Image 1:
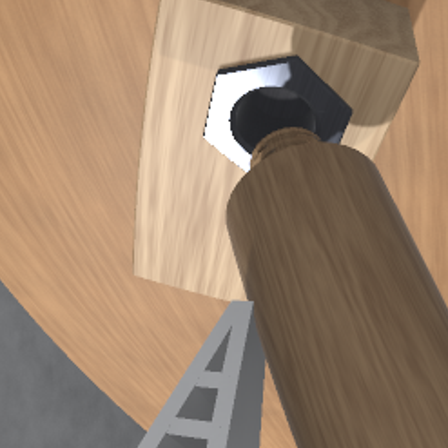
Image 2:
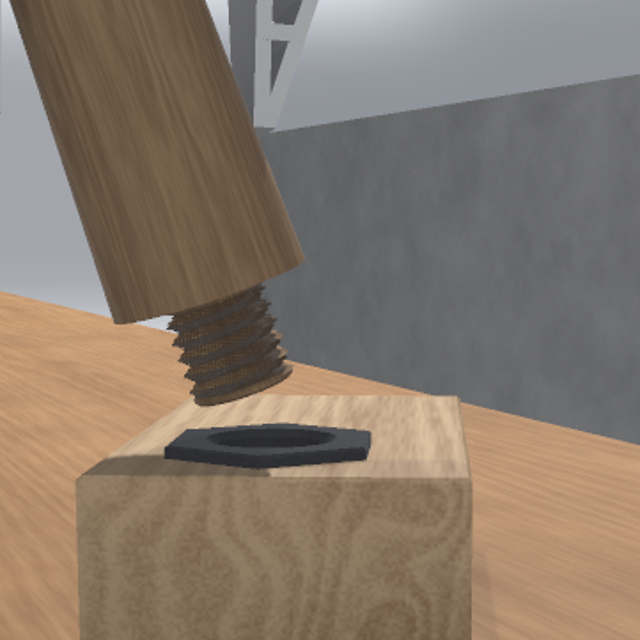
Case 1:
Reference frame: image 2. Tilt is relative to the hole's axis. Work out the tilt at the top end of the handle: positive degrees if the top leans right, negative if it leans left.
-18°

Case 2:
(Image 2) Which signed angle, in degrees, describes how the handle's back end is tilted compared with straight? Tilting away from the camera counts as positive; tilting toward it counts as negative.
-4°

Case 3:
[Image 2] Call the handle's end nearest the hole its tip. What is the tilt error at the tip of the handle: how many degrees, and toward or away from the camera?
4° away from the camera

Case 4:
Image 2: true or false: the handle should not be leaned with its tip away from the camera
true

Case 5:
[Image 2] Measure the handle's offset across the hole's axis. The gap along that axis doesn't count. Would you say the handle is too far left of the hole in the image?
Yes

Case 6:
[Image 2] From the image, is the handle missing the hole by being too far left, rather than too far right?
Yes

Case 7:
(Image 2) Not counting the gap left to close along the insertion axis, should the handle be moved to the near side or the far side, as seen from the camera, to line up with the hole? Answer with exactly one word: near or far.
near
